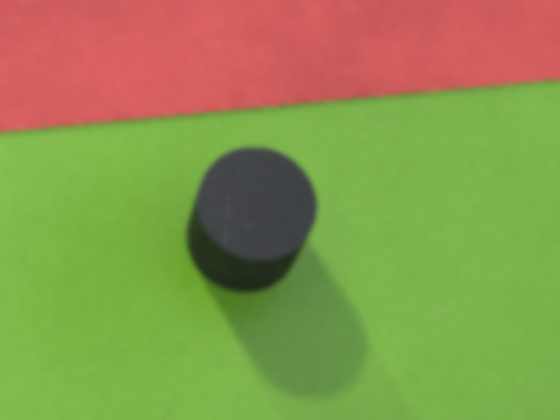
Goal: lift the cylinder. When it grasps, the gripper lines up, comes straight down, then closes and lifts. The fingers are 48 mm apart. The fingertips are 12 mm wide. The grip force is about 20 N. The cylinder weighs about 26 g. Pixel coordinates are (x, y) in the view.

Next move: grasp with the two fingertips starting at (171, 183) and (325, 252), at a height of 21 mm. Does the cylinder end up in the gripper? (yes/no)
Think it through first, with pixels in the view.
Way in: clear.
The fingers overlap it by 12 mm from their tips.
Width at the pads: 33 mm
Once gripped, the pads press on it head-on.
Weight: about 26 g
Center of mass: (249, 220), 1 mm horizontally from the middle of where it's gripped
The pads can hold that.
Answer: yes
